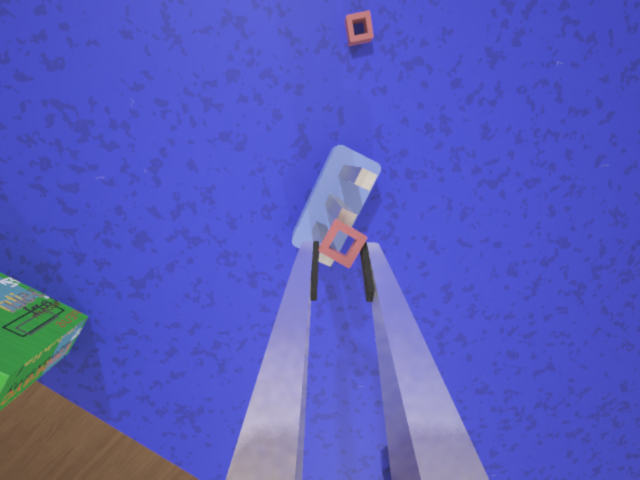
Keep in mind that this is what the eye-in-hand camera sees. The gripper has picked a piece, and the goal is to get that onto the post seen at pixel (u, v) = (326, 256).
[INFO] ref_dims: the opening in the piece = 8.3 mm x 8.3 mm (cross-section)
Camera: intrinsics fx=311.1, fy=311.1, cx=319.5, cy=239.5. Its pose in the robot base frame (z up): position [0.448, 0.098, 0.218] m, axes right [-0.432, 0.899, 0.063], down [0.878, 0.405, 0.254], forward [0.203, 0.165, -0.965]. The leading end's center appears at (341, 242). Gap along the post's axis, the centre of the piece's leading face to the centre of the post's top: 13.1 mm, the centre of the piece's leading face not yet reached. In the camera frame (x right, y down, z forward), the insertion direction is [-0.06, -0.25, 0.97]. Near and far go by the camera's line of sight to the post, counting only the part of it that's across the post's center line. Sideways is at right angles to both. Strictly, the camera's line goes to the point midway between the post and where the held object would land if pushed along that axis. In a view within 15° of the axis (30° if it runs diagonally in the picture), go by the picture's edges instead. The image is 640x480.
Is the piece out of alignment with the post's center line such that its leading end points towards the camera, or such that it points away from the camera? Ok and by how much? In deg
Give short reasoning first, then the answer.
If it were straight, the piece would be seen about 17° from end-on
It's seen about 8° from end-on
Its rear end leans 17 - 8 = 9° towards the camera, so its leading end points away from the camera
Final answer: 9° away
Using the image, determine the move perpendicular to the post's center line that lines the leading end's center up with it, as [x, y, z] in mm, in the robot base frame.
[11.7, 0.0, 0.0]
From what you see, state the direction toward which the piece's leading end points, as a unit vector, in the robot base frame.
[0.10, 0.13, -0.99]
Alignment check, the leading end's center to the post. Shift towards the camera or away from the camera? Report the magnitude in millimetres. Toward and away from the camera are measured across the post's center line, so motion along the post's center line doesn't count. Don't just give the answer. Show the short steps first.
Leading end at (341, 242), post at (326, 256)
Gap along the axis ≈ 13.1 mm
Pushed straight on, it lands at (338, 234)
Its miss has a component of 16.7 px towards the camera
Scale that way ≈ 2.07 px/mm
Offset = 16.7 / 2.07 = 8.1 mm
Final answer: 8.1 mm away
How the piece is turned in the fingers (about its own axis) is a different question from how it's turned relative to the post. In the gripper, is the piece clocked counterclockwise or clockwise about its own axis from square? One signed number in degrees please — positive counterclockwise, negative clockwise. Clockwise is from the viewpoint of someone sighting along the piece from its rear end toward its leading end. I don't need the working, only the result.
-29
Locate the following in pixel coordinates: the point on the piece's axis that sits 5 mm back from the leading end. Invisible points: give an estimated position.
(342, 243)
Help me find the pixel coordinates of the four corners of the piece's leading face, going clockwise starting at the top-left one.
(335, 218), (365, 235), (348, 265), (318, 248)
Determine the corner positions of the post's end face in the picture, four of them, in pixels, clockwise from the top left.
(323, 246), (337, 252), (330, 266), (316, 260)
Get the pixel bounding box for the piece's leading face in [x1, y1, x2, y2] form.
[318, 218, 365, 265]
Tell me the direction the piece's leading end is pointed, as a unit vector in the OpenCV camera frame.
[0.01, -0.11, 0.99]
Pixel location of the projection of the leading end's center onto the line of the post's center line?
(329, 265)
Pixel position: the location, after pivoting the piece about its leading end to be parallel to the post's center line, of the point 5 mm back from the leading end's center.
(343, 245)
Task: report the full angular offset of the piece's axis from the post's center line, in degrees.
9
